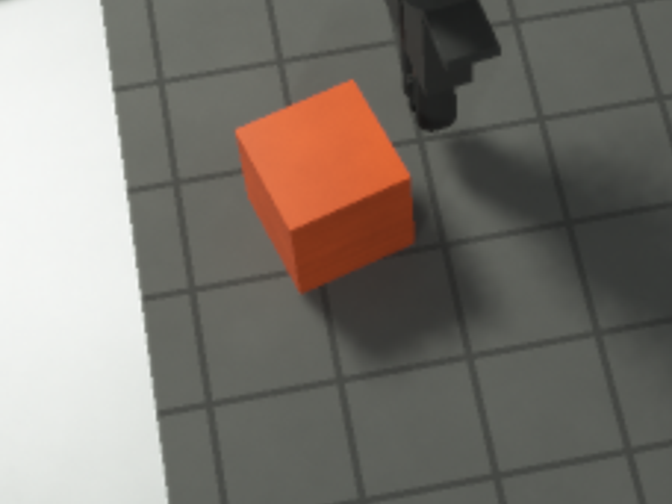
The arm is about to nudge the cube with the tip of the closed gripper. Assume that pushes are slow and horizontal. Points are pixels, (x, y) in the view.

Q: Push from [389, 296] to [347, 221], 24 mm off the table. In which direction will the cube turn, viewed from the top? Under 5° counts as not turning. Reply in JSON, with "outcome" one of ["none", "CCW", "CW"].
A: {"outcome": "none"}
